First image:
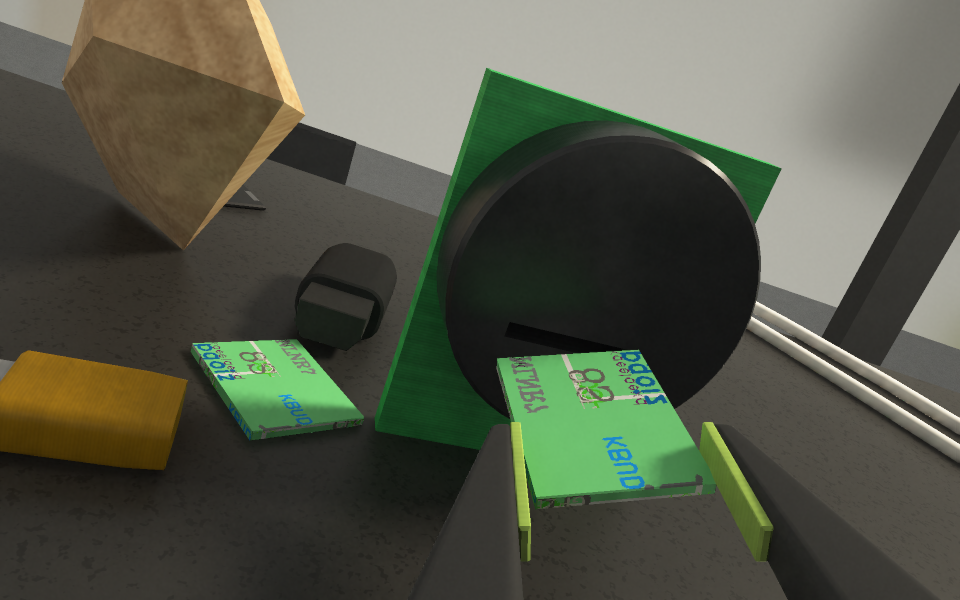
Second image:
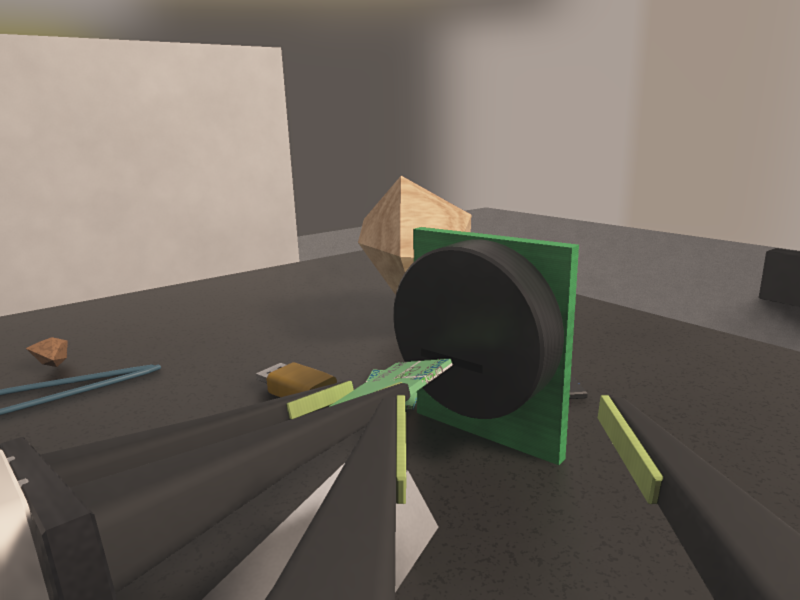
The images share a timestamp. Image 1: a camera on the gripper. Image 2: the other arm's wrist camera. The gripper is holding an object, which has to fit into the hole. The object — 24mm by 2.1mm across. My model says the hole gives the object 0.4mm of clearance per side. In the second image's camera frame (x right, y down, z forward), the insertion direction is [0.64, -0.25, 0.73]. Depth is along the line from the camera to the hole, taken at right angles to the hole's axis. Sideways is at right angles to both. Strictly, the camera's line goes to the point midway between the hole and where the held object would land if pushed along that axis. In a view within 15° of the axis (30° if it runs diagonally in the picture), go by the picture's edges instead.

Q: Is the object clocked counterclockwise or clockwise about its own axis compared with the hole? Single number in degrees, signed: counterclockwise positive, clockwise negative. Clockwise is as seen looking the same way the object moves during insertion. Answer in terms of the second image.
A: 18
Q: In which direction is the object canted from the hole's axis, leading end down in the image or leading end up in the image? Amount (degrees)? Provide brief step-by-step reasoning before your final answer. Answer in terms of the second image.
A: Leading end at (423, 363)
10 mm back along its center line: (404, 376)
If it were straight, that would be at (403, 374)
The difference has a component of 2.3 px down in the image
At about 3.23 px/mm, that's 2.3 / 3.23 = 0.7 mm
Its rear end leans asin(0.7 / 10) = 4° that way, so its leading end points up in the image
Final answer: 4 deg up
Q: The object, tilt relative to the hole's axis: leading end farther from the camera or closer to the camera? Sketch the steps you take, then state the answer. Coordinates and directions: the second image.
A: Leading end at (423, 363)
10 mm back along its center line: (404, 376)
If it were straight, that would be at (403, 374)
The difference has a component of 1.2 px farther from the camera
At about 2.23 px/mm, that's 1.2 / 2.23 = 0.5 mm
Its rear end leans asin(0.5 / 10) = 3° that way, so its leading end points closer to the camera
Final answer: Closer
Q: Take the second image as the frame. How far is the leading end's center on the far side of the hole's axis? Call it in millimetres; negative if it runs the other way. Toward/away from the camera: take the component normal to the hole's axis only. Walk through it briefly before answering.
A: The second image: leading end at (423, 363), hole at (450, 360)
The first image: leading end at (568, 358), hole at (570, 344)
Let g be the gap along the axis, d the offset away from the second image's camera, and s the offset downward in the second image
s ≈ -3.4 mm
In the second image it looks 8.1 mm out along the axis: 0.66 g + 0.75 d + 0.01 s = 8.1
In the first image it looks -1.6 mm across the axis (right is positive): -0.98 d - 0.21 s = -1.6
Solving: g = 9.6 mm, d = 2.4 mm
Final answer: 2.4
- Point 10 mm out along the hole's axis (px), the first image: (587, 371)
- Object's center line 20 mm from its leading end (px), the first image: (601, 436)
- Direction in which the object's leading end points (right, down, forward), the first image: [-0.14, -0.48, 0.87]
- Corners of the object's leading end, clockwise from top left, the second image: (396, 362), (450, 358), (452, 364), (398, 368)
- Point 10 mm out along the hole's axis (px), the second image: (432, 370)
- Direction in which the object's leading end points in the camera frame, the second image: [0.63, -0.33, 0.70]
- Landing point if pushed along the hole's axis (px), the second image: (440, 354)
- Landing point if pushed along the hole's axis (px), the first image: (553, 332)
